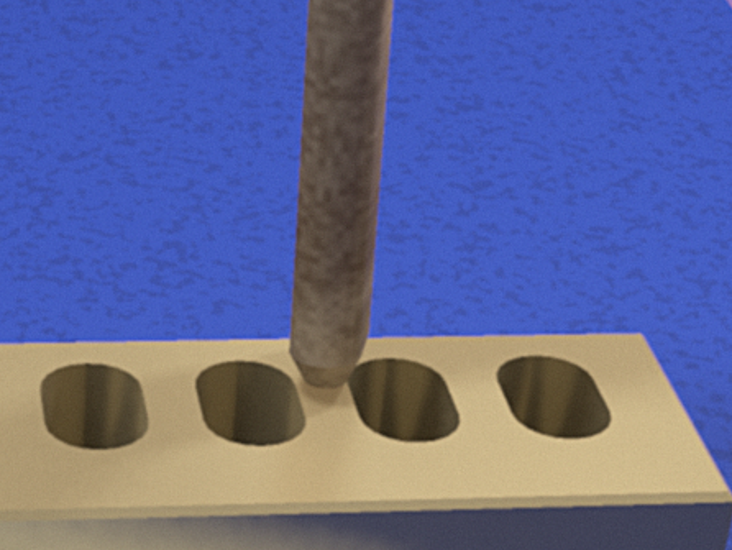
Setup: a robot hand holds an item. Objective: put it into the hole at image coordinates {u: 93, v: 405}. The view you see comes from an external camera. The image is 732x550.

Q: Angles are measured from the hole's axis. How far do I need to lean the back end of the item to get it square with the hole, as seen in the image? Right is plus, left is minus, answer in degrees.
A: 2°
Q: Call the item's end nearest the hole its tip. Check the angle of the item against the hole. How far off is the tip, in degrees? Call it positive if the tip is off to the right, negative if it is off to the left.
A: +2°
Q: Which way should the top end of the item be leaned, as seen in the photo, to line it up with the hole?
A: Right
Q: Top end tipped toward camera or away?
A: away
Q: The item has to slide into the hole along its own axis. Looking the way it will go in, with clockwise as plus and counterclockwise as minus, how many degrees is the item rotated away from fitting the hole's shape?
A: +19°
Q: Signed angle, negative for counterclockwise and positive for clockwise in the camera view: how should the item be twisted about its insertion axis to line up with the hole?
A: -19°
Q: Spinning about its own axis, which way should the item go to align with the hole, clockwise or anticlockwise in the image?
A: It should go anticlockwise.
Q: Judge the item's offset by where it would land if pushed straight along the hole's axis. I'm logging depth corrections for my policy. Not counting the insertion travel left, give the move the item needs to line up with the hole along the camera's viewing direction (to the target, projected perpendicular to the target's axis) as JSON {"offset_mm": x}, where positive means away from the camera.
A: {"offset_mm": -9.8}
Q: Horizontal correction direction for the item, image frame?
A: left
